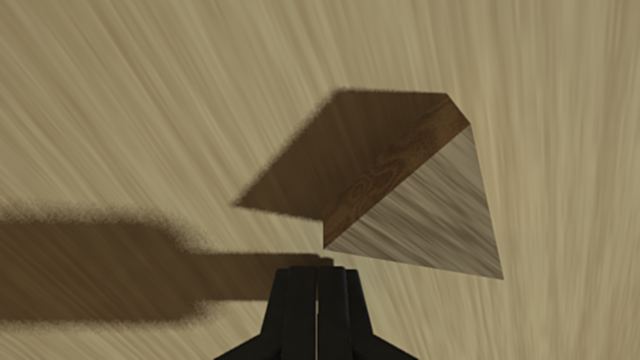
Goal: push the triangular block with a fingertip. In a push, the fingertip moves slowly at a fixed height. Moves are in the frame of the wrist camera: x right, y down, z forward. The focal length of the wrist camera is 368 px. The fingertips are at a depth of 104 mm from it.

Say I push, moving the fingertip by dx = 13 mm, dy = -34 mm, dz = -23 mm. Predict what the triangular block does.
It slides, and turns clockwise by about 40° (seen from above).

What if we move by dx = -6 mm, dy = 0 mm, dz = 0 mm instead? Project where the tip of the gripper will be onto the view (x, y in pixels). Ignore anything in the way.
[297, 290]

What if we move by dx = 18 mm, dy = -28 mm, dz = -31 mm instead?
[407, 194]
